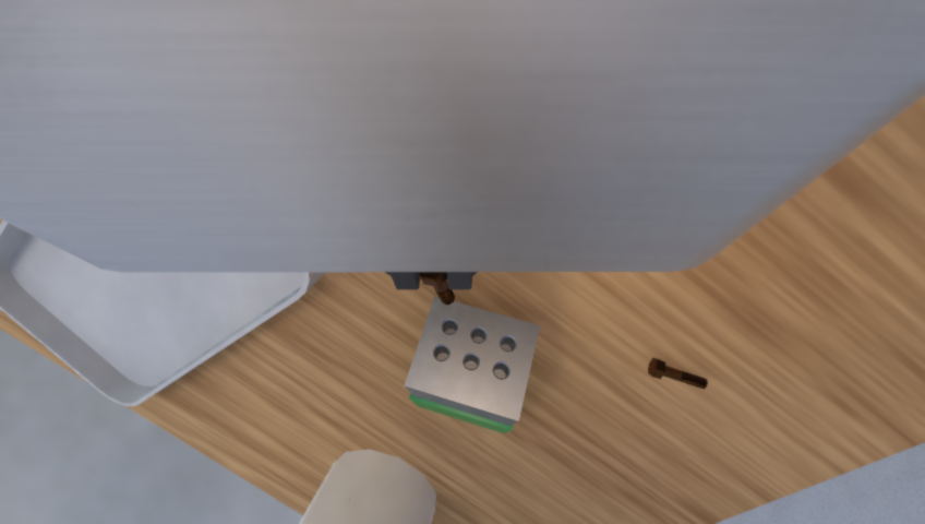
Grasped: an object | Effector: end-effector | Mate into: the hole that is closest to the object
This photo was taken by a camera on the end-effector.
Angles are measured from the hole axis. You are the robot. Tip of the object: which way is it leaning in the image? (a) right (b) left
a
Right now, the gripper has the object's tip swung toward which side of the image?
Right
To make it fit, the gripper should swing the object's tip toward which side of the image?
Left
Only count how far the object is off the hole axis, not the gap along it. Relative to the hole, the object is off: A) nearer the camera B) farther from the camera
B
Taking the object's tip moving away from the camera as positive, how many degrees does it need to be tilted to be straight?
4°
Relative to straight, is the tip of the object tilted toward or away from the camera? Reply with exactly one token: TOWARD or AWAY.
TOWARD
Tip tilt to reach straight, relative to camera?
4° away from the camera.
